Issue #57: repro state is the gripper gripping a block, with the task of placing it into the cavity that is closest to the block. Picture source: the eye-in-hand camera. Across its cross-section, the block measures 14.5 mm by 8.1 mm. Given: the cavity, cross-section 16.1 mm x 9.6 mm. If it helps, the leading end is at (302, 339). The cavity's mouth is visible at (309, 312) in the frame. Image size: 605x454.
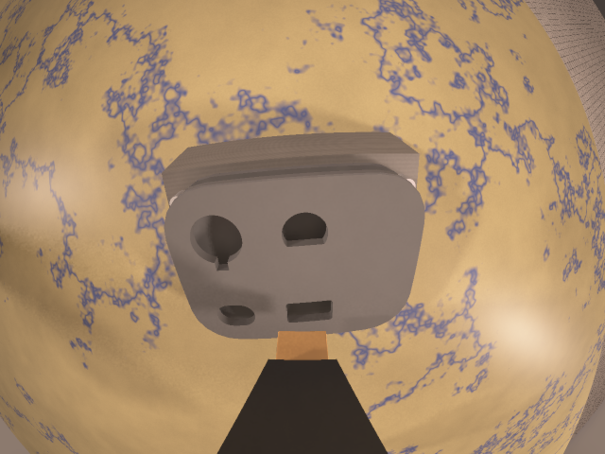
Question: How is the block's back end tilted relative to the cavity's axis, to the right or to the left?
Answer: Left
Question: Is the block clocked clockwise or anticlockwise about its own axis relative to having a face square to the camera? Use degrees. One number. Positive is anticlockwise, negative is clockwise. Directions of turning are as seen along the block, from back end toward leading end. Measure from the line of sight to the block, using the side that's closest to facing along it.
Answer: 0
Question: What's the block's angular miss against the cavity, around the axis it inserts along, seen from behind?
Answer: 3 degrees clockwise
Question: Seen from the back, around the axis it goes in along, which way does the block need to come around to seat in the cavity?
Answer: Counterclockwise
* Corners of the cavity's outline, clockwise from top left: (285, 303), (332, 299), (332, 319), (287, 322)
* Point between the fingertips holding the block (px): (302, 375)
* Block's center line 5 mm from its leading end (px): (302, 351)
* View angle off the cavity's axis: 45°
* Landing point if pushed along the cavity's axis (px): (300, 312)
